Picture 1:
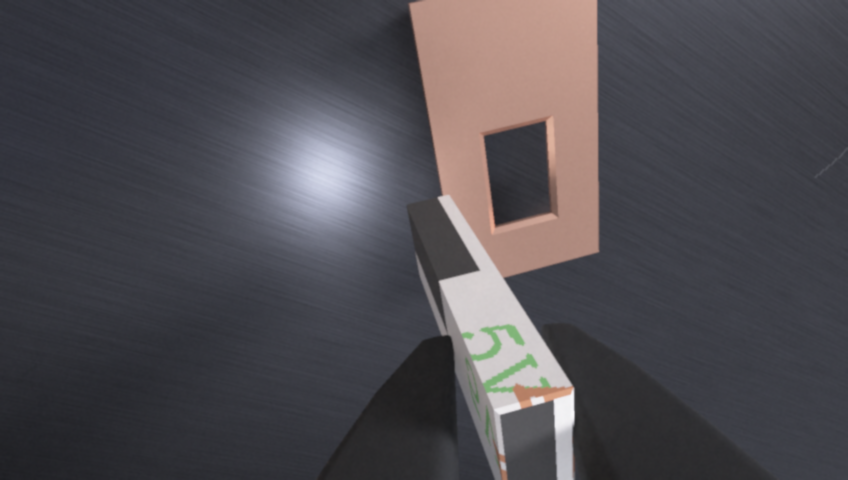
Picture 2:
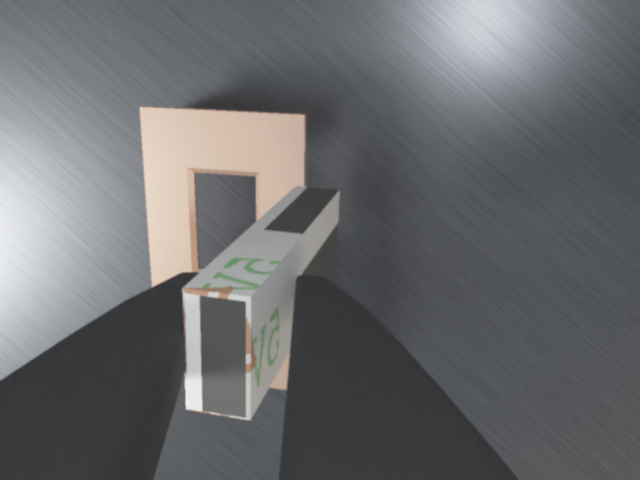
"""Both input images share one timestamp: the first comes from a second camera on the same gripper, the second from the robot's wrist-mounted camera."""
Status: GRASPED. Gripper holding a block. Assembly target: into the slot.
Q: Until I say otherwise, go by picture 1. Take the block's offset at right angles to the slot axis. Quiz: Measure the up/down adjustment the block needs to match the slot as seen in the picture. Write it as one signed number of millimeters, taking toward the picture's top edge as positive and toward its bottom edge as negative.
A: +9 mm

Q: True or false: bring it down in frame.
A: False

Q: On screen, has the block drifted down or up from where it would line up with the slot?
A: Down

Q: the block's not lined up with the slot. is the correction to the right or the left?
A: to the right

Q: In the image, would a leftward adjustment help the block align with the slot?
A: No

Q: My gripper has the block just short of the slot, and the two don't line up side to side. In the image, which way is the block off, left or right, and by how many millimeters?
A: Left, 24 mm
